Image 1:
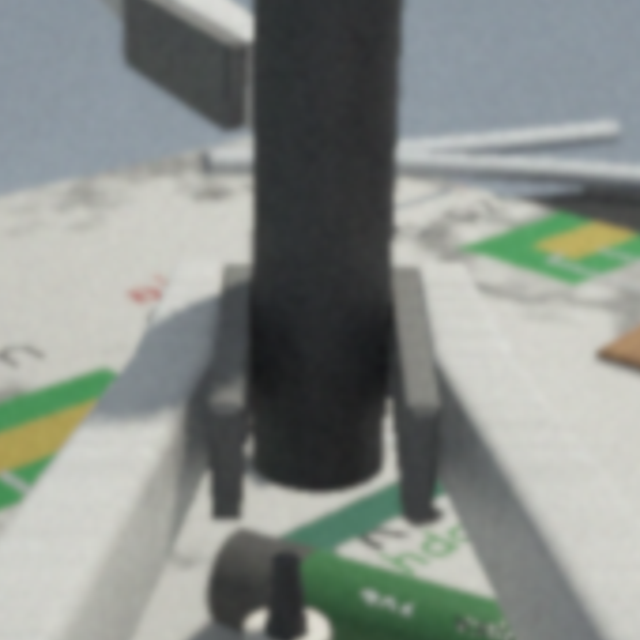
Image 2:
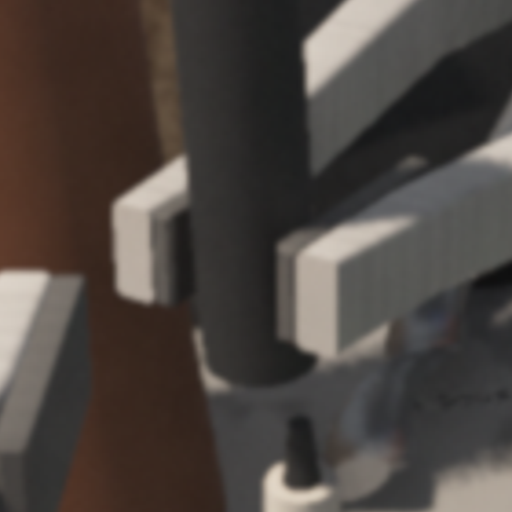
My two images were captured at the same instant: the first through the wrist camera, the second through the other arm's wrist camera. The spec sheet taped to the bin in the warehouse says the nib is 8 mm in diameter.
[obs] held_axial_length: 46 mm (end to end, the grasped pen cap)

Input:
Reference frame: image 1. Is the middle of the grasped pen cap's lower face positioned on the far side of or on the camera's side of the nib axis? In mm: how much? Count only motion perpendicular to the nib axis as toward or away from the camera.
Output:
Far side, 2.1 mm
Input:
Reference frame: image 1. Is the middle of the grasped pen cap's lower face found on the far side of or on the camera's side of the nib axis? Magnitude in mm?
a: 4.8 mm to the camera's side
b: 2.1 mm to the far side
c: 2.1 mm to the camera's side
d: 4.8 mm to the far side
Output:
b
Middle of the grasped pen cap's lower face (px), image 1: x=317, y=464
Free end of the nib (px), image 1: x=286, y=558
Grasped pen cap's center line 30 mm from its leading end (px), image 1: x=325, y=112
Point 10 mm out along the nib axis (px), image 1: x=285, y=452
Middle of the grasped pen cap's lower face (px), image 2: x=262, y=357
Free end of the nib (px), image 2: x=299, y=422
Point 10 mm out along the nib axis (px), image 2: x=296, y=335
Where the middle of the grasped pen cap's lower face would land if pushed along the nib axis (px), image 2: x=265, y=425
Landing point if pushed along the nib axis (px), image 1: x=317, y=545
